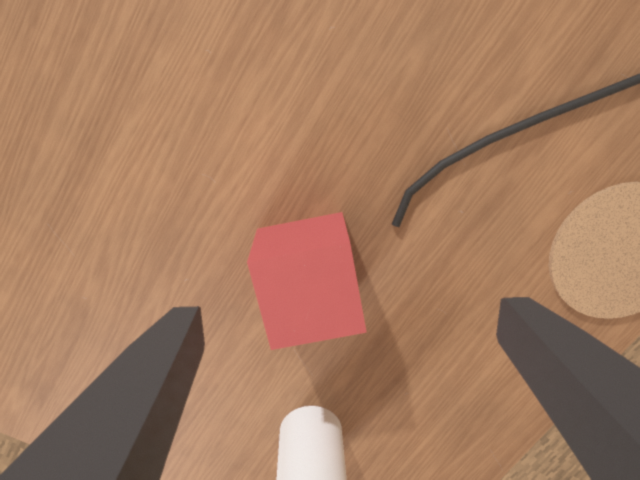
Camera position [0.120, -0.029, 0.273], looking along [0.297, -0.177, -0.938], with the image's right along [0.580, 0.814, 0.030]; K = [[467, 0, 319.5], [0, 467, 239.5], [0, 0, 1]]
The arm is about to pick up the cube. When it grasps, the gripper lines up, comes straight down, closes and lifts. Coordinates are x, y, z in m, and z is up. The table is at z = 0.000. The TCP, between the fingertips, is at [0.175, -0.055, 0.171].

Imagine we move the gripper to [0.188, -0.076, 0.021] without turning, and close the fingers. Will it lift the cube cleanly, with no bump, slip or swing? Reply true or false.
false

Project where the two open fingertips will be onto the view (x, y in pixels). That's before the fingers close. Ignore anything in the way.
[244, 224] and [374, 221]

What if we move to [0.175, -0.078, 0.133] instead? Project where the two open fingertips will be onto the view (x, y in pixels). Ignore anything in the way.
[171, 304] and [392, 297]

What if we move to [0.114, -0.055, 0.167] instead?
[22, 116] and [361, 110]

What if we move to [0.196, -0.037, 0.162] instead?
[308, 327] and [576, 319]

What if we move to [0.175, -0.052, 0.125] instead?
[236, 252] and [453, 246]
